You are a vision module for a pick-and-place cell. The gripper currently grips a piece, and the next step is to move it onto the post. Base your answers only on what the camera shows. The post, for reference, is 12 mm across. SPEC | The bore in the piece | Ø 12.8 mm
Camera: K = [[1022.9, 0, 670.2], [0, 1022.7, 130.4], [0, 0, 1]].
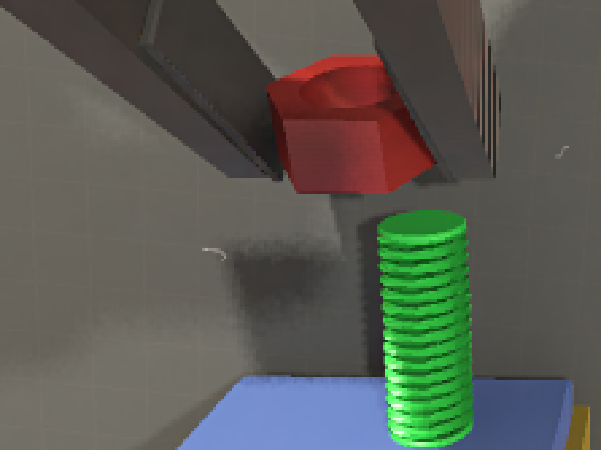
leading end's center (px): x=363, y=157
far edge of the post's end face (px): x=420, y=209
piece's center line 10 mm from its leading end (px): x=353, y=87
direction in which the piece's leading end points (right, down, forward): [-0.01, 0.89, 0.46]
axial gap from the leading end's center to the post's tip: 9 mm
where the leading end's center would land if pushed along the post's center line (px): x=367, y=223

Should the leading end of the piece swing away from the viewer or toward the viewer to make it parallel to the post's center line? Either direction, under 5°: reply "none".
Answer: toward

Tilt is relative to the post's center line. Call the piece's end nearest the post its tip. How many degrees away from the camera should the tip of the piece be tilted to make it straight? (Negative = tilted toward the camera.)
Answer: -14°

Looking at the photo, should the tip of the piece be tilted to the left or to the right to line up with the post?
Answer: To the left.

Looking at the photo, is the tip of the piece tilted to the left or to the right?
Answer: To the right.

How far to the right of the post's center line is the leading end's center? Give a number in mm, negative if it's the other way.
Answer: -7

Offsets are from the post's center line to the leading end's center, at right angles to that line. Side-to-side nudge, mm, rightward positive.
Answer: 7 mm
